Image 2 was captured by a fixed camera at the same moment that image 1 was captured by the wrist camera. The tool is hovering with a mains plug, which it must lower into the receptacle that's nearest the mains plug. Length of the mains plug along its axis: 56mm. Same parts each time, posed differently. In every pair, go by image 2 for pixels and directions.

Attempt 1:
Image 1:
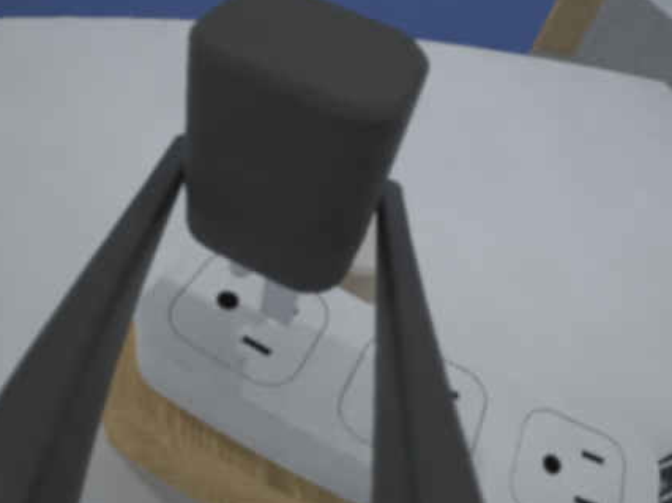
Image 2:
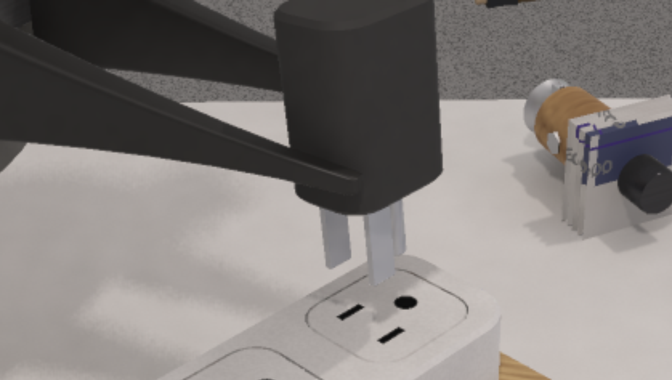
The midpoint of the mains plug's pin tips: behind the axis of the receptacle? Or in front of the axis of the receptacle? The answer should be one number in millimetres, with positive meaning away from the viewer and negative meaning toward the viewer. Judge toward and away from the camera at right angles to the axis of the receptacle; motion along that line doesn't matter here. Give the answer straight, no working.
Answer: -0.8

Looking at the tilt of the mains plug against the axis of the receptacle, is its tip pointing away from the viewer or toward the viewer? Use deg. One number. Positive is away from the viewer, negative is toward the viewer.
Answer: -5

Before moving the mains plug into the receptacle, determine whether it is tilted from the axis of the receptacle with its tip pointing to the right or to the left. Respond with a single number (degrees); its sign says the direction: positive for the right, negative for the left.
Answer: 2

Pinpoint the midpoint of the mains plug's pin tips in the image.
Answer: (377, 262)

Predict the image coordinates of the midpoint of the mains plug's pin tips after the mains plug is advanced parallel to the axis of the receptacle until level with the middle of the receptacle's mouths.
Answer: (379, 316)

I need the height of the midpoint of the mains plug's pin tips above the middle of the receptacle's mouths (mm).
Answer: 14.0

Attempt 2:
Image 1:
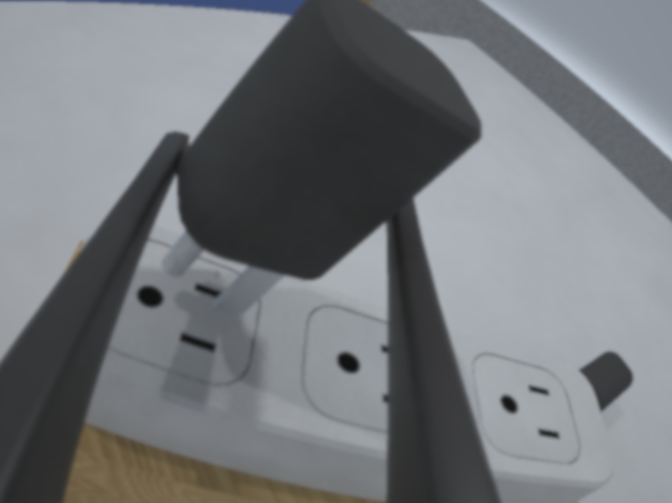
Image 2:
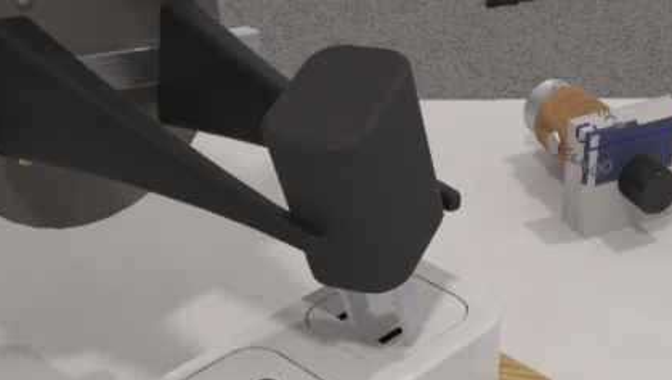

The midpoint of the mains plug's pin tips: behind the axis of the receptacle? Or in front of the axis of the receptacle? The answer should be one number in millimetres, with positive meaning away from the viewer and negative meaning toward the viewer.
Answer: -4.6

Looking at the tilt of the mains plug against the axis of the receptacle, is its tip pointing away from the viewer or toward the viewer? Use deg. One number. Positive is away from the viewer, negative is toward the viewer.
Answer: 10

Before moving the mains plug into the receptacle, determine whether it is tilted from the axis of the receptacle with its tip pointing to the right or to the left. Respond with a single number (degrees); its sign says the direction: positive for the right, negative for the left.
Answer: 10

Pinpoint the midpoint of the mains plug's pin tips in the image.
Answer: (396, 305)

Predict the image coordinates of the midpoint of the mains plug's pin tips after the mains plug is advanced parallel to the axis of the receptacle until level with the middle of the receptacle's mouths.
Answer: (397, 325)

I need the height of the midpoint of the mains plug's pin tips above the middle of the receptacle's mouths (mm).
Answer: 5.5
